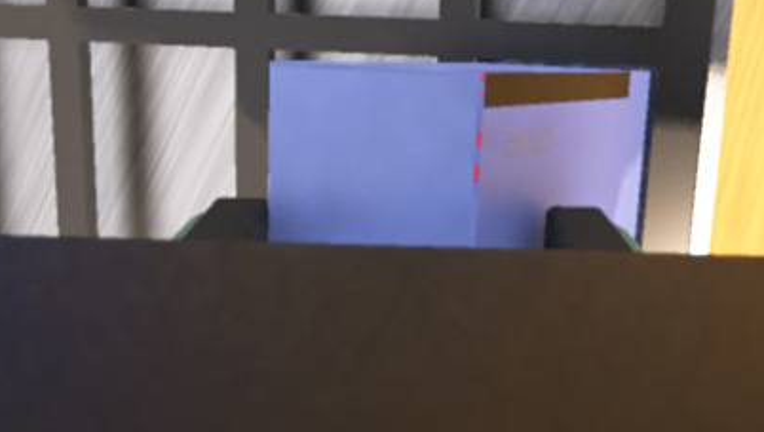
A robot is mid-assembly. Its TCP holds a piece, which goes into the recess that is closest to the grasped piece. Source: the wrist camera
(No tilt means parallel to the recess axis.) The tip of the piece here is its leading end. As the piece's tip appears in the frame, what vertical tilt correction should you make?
Tip tilted up
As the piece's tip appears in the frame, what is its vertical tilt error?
Tip tilted down
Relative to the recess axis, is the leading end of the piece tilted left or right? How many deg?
right, 18°
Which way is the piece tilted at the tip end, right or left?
Right
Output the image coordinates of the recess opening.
(553, 223)
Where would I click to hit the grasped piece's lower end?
(550, 229)
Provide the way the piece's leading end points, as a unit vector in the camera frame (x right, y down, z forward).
[0.52, -0.17, 0.84]
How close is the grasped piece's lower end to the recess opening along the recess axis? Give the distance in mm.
Hard to tell from nearly end-on: roughly 0 to 9 mm. A side view would help.
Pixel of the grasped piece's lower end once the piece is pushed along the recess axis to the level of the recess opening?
(553, 223)
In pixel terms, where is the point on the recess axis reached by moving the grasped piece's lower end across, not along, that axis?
(550, 229)
